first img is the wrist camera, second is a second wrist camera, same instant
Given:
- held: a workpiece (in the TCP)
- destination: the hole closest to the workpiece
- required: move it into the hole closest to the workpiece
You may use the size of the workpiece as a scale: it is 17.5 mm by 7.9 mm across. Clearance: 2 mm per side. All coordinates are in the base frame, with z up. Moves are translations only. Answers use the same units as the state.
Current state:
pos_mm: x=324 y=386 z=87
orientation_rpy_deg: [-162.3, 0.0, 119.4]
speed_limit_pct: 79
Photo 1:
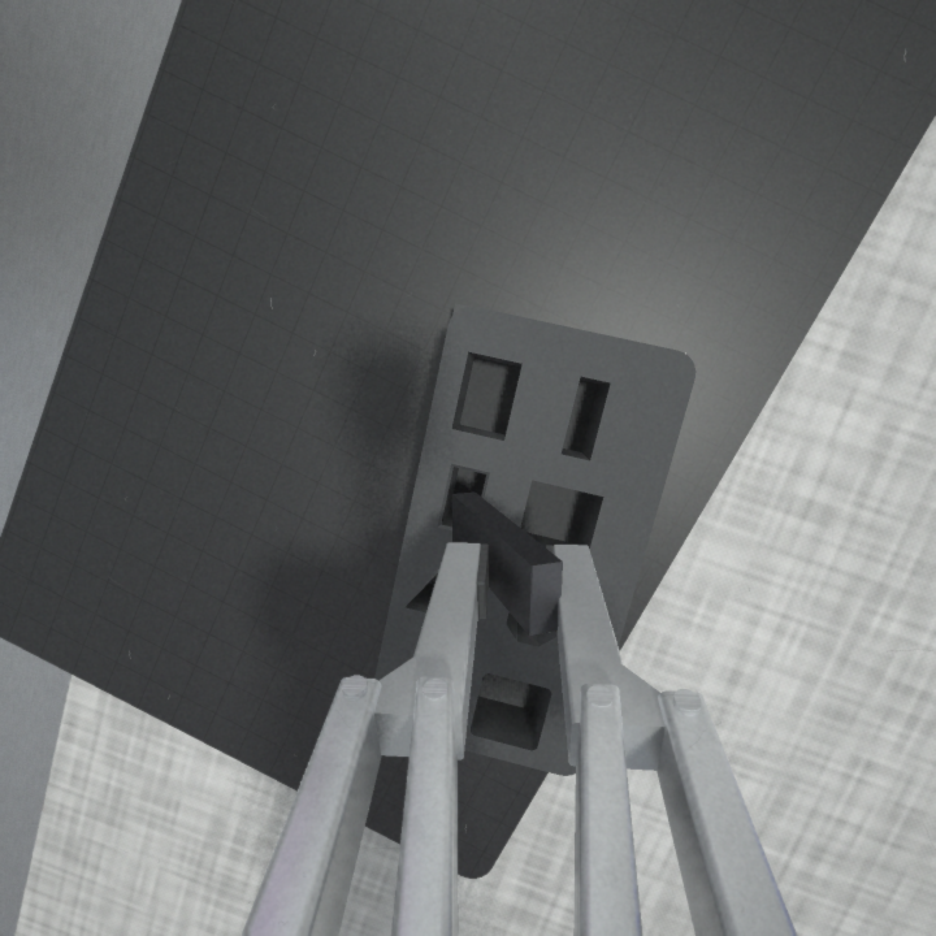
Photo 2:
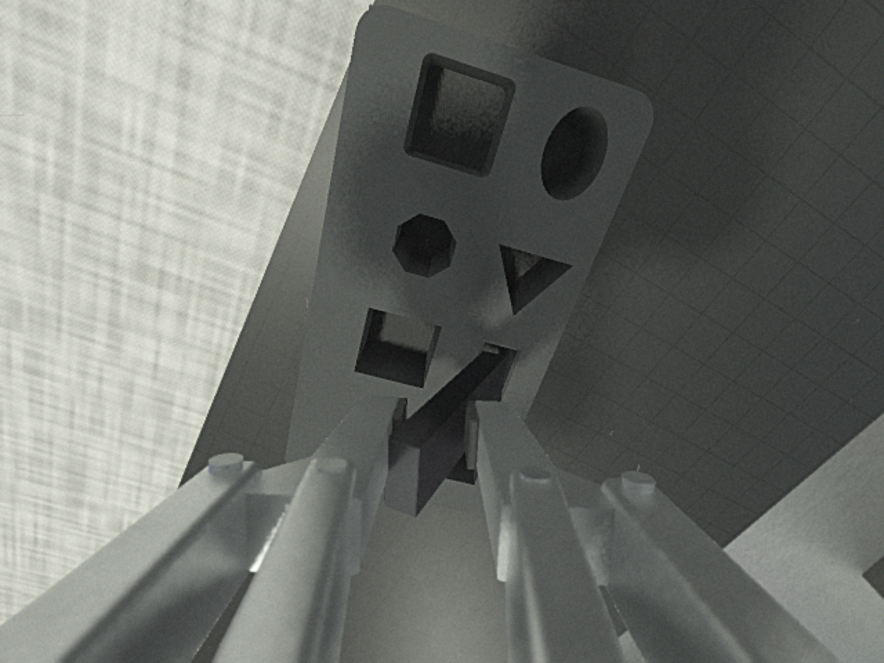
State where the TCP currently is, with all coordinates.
x=324 y=386 z=87
